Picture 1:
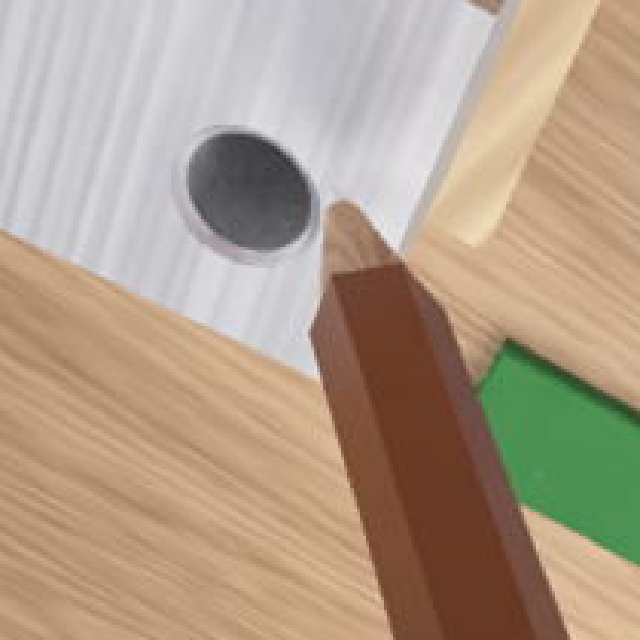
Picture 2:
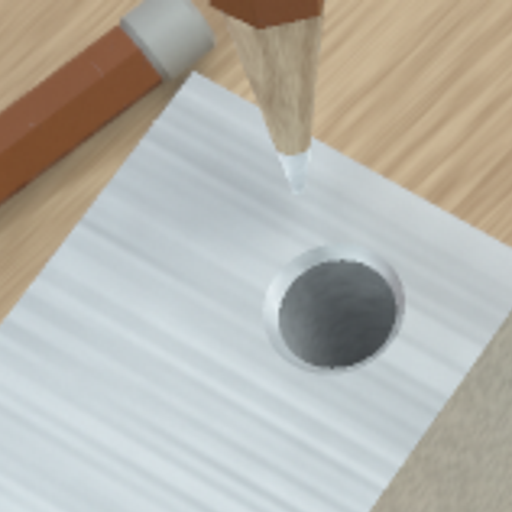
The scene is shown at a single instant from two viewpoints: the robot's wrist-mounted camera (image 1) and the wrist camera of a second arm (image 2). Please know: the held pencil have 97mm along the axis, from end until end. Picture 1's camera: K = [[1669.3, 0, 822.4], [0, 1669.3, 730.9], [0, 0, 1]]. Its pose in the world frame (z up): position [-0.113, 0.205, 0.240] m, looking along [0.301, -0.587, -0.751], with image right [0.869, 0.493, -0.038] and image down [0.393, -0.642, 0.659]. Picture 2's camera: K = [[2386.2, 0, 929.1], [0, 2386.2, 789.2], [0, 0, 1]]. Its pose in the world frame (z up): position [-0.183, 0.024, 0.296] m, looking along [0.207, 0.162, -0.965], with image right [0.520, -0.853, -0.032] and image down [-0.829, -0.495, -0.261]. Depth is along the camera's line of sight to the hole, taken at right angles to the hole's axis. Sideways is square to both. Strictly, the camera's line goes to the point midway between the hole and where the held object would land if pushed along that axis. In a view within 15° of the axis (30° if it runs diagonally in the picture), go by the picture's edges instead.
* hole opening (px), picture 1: [245, 198]
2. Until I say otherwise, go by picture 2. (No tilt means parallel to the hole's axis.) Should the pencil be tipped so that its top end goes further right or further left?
left
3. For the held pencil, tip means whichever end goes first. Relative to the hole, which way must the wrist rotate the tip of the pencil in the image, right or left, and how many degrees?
Right, 17 degrees
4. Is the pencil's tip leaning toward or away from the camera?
It's leaning toward the camera.
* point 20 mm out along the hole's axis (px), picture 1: [168, 306]
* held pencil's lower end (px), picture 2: [299, 190]
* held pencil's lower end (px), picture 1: [333, 187]
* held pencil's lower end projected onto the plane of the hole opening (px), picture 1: [346, 167]
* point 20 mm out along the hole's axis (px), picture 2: [267, 196]
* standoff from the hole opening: 4 mm
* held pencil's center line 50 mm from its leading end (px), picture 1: [459, 571]
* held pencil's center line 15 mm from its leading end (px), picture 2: [278, 46]
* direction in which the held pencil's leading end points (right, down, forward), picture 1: [-0.35, -0.70, 0.63]
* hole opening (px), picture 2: [334, 308]
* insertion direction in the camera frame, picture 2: [0.03, 0.26, 0.96]
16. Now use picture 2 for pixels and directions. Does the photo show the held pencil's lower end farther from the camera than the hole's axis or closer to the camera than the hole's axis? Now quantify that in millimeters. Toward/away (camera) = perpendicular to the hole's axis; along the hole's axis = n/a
farther, 9 mm
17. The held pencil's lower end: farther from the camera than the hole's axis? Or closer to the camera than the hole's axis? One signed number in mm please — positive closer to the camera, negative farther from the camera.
-9
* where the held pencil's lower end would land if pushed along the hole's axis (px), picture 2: [312, 214]
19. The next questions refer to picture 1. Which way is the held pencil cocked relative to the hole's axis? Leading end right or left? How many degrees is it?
left, 22 deg
